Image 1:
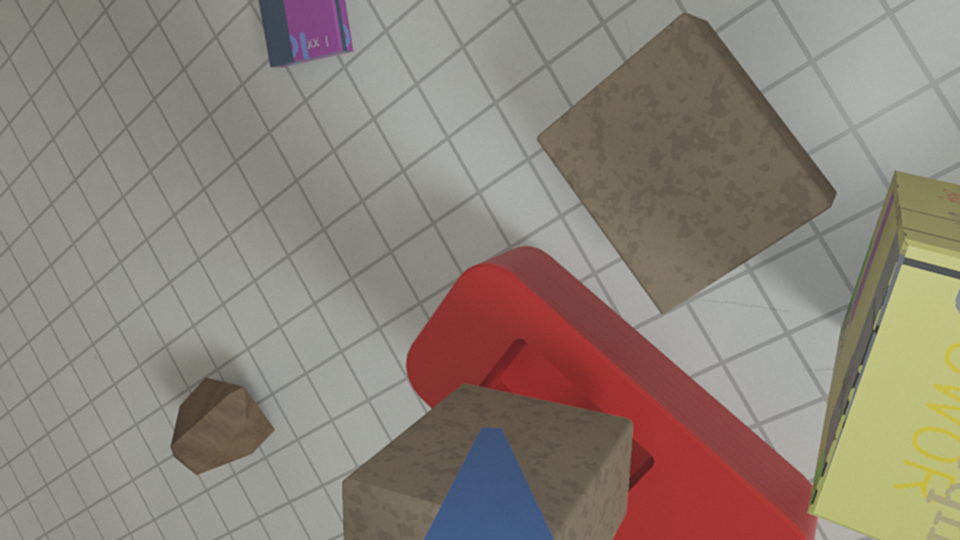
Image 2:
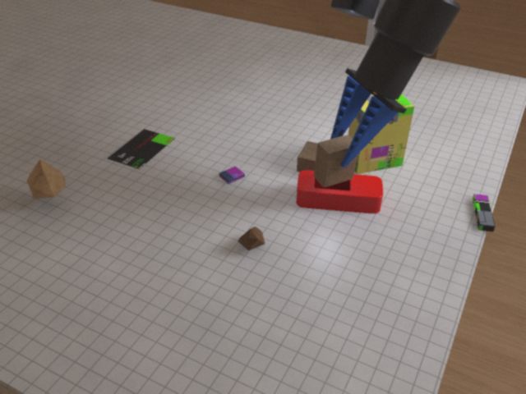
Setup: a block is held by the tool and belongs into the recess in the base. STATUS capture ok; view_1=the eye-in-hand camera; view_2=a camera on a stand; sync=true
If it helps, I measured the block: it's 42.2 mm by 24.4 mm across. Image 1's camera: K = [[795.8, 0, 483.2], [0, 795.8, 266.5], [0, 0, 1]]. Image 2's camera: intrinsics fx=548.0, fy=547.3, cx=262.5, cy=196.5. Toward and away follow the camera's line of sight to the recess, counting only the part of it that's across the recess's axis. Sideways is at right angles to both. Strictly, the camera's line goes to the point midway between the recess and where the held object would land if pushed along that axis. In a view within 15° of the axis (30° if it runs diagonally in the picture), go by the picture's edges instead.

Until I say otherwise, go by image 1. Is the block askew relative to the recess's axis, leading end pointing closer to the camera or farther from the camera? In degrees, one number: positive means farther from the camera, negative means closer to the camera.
-1
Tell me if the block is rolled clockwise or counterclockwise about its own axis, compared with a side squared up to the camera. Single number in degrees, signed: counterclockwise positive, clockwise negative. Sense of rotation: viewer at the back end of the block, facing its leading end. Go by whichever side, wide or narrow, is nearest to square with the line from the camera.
33
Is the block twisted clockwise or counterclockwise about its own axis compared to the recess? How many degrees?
counterclockwise, 34°
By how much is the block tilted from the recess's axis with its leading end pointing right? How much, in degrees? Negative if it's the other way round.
-2
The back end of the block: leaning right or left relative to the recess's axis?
right
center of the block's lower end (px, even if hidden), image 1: [541, 447]
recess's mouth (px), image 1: [555, 431]
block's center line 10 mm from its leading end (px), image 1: [524, 467]
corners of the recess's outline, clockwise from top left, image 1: [518, 334], [658, 461], [593, 527], [463, 404]
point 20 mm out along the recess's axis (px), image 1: [523, 465]
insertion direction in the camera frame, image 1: [0.44, -0.19, 0.88]
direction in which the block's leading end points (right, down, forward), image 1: [0.43, -0.24, 0.87]
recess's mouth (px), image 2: [332, 183]
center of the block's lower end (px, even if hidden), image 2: [333, 177]
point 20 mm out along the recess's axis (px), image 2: [334, 169]
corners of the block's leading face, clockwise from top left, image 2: [313, 176], [342, 167], [353, 178], [323, 187]
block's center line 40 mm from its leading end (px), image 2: [337, 150]
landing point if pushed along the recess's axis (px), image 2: [332, 183]
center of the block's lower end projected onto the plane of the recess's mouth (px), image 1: [555, 432]
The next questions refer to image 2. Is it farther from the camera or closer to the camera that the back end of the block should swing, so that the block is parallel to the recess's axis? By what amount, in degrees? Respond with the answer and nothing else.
farther, 1°
